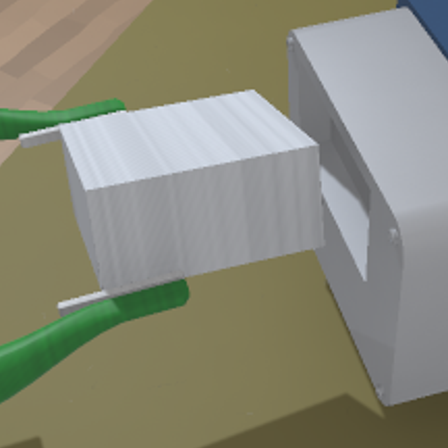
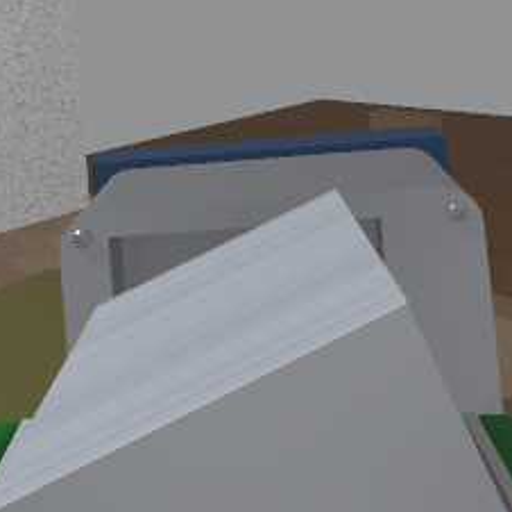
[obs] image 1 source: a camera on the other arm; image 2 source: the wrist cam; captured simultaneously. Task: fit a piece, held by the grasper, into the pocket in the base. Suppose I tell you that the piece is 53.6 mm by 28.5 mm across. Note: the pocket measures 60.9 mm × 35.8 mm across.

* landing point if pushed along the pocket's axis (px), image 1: (331, 152)
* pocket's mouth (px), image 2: (250, 309)
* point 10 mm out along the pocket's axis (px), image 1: (297, 173)
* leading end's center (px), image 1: (286, 162)
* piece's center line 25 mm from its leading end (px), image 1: (201, 179)

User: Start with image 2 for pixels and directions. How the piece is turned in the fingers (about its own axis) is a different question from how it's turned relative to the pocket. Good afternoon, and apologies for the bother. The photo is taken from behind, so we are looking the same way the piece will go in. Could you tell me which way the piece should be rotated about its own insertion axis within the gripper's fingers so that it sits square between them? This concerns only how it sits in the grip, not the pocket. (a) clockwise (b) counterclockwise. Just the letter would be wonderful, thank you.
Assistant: a

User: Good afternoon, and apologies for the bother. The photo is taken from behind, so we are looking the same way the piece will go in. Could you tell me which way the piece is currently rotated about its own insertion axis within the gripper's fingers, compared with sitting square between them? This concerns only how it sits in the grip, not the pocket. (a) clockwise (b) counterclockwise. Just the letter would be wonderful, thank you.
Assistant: b

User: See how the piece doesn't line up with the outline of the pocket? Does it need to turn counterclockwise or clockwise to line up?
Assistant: clockwise
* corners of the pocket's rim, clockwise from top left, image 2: (108, 237), (380, 217), (396, 383), (121, 400)
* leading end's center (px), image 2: (247, 313)
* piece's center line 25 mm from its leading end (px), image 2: (247, 376)
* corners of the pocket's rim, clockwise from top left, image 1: (298, 55), (370, 190), (365, 283), (299, 146)
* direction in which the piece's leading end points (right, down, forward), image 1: [0.95, -0.20, 0.23]

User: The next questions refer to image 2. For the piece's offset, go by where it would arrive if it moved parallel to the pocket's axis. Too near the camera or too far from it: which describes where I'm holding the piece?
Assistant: Too near the camera.
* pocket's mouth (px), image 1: (330, 165)
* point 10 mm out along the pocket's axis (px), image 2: (248, 333)
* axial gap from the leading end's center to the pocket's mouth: 13.2 mm
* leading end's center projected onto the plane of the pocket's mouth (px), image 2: (249, 284)

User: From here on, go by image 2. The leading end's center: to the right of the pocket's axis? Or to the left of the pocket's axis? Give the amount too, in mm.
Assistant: 0.5 mm left

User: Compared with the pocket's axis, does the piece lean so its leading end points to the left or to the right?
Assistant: left

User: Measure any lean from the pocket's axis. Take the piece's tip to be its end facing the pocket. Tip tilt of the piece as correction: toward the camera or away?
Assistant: As correction, the tip should be tilted 5° toward the camera.
